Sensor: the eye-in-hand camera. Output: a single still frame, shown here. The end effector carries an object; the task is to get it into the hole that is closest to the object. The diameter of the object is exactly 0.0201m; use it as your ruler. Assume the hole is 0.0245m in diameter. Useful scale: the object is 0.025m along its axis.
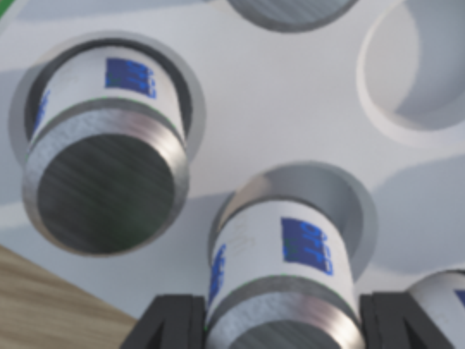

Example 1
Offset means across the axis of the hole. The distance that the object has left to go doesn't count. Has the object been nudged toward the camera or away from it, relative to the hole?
Toward it

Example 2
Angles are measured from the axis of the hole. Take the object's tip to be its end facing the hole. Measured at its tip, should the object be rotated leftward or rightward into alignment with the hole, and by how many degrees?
Leftward, 9.6°

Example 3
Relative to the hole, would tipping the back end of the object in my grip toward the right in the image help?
Yes

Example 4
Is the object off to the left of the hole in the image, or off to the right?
It's off to the left.

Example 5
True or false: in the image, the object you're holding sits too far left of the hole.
True

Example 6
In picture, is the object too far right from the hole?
No

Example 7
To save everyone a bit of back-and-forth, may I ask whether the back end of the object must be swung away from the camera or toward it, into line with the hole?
Away

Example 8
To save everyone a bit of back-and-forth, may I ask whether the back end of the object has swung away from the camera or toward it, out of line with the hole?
Toward
